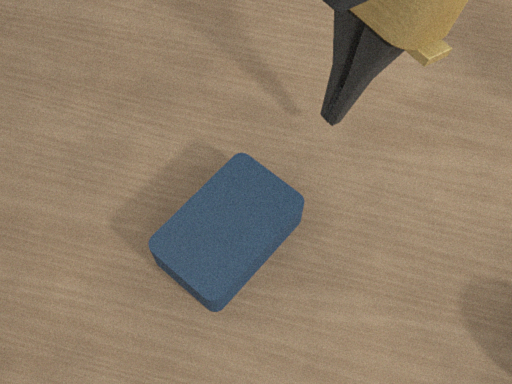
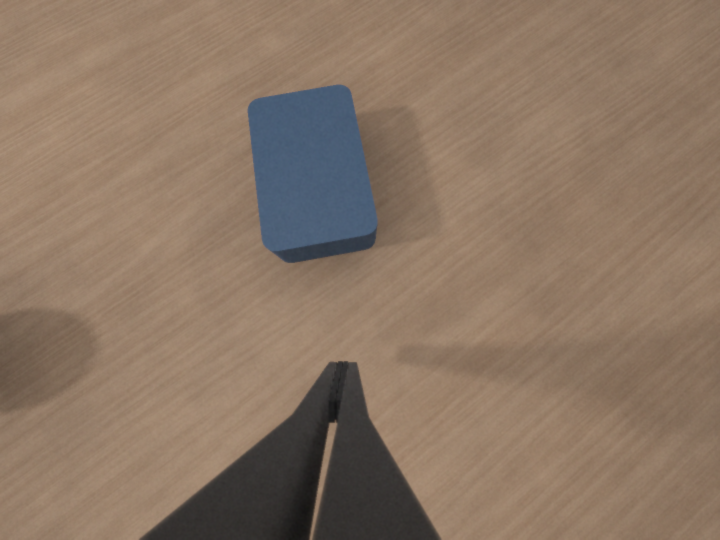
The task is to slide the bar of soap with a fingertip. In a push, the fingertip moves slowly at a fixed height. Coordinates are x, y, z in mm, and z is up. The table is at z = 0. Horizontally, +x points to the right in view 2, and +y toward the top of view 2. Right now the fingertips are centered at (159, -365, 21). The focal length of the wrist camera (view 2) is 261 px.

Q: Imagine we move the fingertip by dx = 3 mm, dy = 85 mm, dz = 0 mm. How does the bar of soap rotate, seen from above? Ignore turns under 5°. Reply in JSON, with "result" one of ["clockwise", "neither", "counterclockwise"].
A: {"result": "counterclockwise"}

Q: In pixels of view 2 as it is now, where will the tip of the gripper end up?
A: (351, 196)

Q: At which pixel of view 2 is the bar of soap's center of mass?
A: (314, 176)

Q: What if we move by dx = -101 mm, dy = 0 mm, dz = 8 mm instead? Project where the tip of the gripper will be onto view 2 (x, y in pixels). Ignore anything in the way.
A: (106, 371)

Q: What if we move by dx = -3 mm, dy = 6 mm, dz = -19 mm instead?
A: (341, 350)

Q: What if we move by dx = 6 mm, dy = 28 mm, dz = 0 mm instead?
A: (356, 306)
